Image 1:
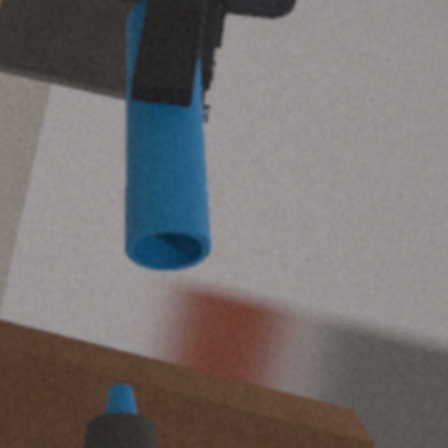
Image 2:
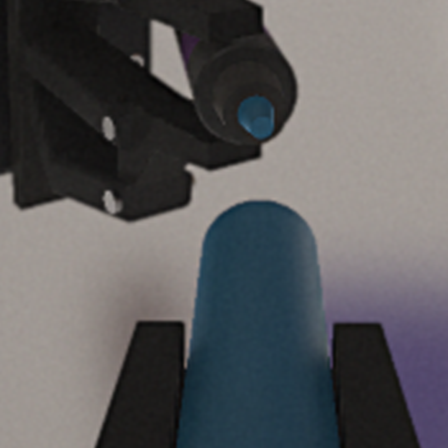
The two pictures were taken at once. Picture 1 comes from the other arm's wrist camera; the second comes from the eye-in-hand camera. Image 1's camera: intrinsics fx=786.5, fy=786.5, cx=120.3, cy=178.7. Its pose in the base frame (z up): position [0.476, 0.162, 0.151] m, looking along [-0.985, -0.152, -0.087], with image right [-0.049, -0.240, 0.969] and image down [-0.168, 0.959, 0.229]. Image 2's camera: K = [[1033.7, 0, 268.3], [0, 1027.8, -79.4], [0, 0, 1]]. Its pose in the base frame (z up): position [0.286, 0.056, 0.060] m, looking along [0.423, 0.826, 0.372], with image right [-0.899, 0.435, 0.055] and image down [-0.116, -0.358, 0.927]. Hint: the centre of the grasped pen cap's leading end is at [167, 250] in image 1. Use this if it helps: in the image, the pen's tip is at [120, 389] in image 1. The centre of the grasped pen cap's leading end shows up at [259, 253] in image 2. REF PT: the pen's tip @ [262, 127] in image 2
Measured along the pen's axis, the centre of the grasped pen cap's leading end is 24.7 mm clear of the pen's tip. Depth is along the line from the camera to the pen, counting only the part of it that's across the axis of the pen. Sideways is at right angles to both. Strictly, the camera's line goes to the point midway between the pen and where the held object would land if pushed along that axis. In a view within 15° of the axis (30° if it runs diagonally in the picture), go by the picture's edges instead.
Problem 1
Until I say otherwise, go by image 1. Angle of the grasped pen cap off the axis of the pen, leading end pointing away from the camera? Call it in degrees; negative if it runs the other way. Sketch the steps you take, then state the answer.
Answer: Leading end at [167, 250]
30 mm back along its center line: [164, 119]
If it were straight, that would be at [161, 135]
The difference has a component of 17.4 px toward the camera
At about 3.77 px/mm, that's 17.4 / 3.77 = 4.6 mm
Its tail end leans asin(4.6 / 30) = 9° that way, so its leading end points away from the camera
Final answer: 9
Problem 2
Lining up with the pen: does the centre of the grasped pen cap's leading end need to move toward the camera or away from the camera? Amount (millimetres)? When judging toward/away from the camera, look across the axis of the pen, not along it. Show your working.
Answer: Image 1: leading end at [167, 250], pen at [120, 389]
Image 2: leading end at [259, 253], pen at [262, 127]
Let g be the gap along the axis, d the offset away from image 1's camera, and s the offset to the right in image 1
s ≈ 8.4 mm
In image 1 it looks 23.5 mm out along the axis: 0.87 g - 0.5 d + 0.02 s = 23.5
In image 2 it looks -7.1 mm across the axis (right is positive): 0.9 d - 0.44 s = -7.1
Solving: g = 24.6 mm, d = -3.8 mm
Final answer: away, 3.8 mm
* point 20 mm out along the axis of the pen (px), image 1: [120, 286]
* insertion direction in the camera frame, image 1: [0.00, 0.71, -0.70]
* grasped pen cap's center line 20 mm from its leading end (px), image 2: [258, 337]
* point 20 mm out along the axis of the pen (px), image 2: [285, 177]
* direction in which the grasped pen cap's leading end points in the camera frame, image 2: [-0.01, -0.15, 0.99]
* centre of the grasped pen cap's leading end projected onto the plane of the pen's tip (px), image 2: [235, 180]
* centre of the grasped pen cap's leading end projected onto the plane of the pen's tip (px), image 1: [174, 375]
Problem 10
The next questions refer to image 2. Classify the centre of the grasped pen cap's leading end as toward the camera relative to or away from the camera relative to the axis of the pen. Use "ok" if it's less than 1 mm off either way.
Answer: away
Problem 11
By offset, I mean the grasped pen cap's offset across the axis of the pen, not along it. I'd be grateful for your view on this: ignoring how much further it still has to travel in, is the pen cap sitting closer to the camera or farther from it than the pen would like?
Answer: farther
